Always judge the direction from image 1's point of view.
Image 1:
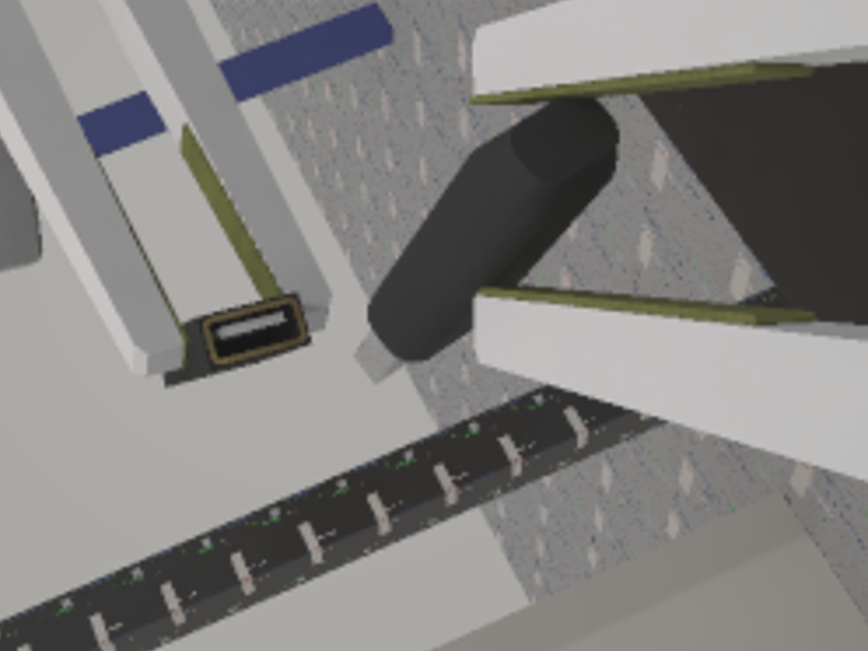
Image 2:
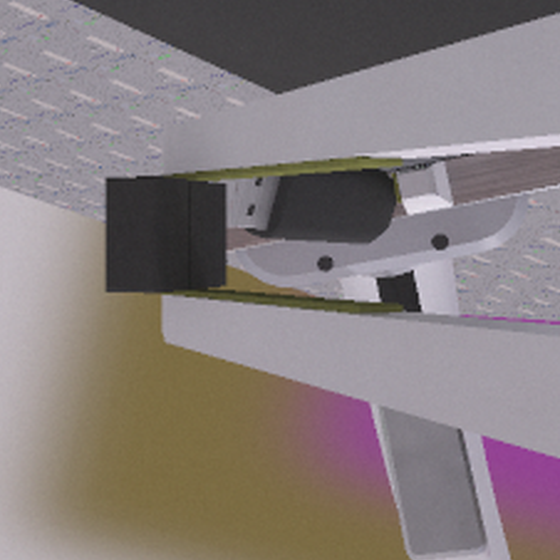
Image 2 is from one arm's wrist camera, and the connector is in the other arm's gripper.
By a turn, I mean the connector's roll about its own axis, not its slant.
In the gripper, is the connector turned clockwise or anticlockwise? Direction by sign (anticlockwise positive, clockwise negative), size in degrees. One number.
30.6
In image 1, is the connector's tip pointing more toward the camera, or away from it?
away
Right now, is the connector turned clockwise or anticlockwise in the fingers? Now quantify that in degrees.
anticlockwise, 30.6°
